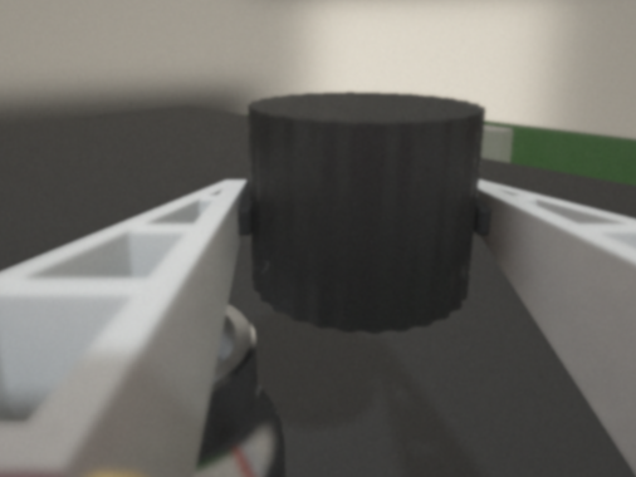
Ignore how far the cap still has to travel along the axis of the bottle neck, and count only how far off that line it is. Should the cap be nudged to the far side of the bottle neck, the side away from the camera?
No

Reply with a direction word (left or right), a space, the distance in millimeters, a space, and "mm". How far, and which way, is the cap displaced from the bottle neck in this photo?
right 36 mm
